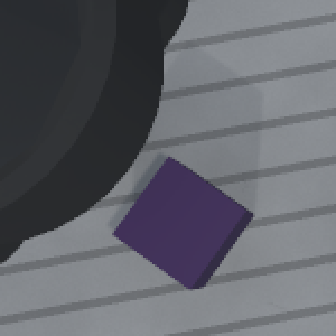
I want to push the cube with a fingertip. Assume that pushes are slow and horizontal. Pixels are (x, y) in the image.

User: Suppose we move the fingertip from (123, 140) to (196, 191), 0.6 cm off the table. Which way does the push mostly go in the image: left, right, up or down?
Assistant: right

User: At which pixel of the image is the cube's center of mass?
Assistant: (186, 224)

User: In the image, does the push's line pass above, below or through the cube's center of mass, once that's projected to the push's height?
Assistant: Above it

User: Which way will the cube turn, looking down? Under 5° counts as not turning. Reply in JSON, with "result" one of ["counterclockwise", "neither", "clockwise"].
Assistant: {"result": "clockwise"}
